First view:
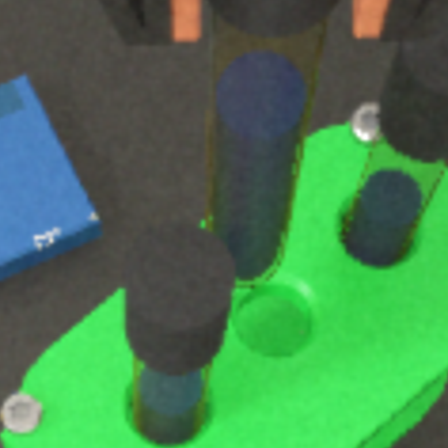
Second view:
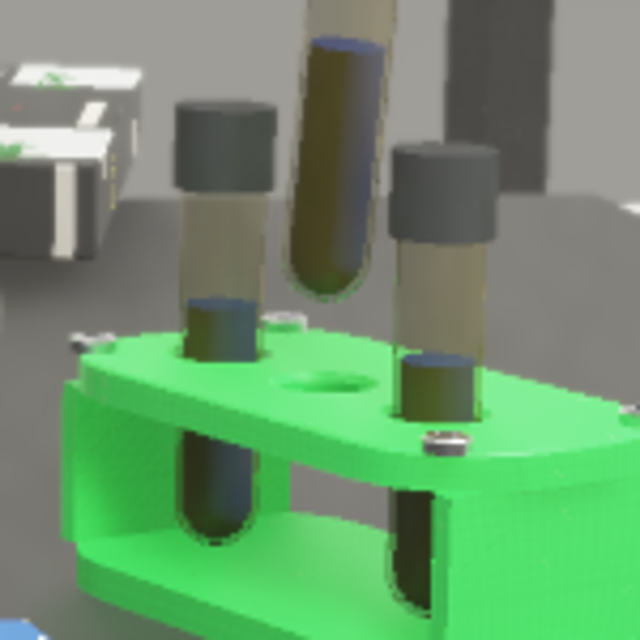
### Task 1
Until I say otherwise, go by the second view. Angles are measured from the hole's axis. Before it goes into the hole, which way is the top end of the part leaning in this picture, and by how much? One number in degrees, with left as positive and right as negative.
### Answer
-4°
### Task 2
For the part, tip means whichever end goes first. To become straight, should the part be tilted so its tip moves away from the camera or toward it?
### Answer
It should be tilted so its tip moves toward the camera.
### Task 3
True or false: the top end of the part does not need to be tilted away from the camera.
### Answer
False
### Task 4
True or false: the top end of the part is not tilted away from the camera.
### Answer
True
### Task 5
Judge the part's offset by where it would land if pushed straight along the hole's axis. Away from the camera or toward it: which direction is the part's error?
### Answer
Toward the camera.
